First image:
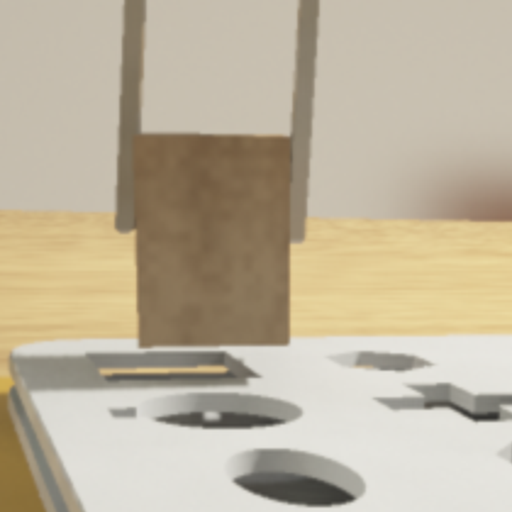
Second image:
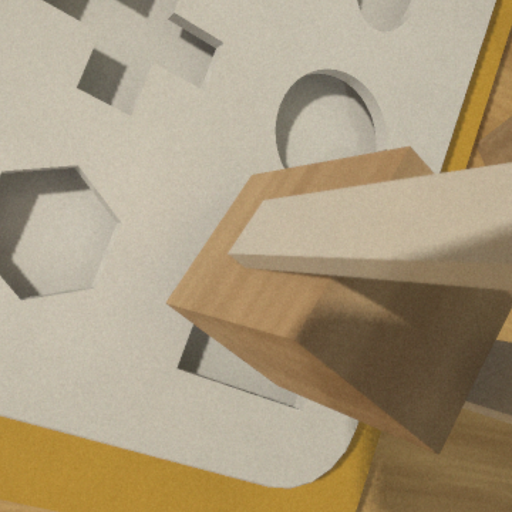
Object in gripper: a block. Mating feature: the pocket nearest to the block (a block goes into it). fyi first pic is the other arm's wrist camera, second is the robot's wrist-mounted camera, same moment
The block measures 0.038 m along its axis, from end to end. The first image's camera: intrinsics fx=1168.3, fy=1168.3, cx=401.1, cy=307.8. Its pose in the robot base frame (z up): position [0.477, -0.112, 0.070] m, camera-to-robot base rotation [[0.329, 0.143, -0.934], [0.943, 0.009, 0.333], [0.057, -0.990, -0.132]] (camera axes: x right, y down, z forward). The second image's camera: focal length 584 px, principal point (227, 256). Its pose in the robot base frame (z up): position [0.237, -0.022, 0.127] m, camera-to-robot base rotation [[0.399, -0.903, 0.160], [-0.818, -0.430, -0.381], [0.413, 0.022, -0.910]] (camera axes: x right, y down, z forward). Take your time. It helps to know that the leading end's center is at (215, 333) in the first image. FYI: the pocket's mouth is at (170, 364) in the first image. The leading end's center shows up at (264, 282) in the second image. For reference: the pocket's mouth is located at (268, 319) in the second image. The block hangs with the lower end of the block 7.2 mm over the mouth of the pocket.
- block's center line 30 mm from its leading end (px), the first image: (213, 178)
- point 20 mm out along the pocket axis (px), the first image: (174, 264)
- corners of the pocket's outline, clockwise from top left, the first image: (84, 352), (224, 350), (263, 377), (107, 381)
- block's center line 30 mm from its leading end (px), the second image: (378, 298)
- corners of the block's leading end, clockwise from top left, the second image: (251, 174), (349, 264), (277, 385), (165, 303)
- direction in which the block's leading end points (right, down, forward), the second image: [-0.46, -0.03, 0.89]
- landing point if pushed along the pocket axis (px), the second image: (247, 279)
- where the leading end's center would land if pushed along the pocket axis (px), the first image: (214, 369)
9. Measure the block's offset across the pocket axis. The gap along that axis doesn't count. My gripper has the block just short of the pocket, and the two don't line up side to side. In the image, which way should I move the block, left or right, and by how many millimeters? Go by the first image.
Left, 8.4 mm
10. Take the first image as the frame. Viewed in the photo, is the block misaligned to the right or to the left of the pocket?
Right
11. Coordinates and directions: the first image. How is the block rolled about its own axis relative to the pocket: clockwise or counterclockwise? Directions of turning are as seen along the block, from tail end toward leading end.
clockwise
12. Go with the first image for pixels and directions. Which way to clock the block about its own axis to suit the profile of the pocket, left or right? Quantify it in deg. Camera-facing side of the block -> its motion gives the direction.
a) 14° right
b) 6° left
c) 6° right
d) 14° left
a
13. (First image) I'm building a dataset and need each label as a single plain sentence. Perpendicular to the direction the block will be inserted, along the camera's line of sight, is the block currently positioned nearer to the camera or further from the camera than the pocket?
It is positioned nearer to the camera.
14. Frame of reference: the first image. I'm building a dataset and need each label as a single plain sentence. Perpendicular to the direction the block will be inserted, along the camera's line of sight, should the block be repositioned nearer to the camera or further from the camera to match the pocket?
It should be repositioned further from the camera.
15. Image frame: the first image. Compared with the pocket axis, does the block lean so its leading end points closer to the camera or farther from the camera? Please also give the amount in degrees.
farther, 1°
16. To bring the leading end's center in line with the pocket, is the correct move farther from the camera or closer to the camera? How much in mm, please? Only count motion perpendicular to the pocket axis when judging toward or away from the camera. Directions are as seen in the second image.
farther, 6.2 mm
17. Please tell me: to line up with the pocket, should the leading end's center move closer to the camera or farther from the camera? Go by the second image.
farther
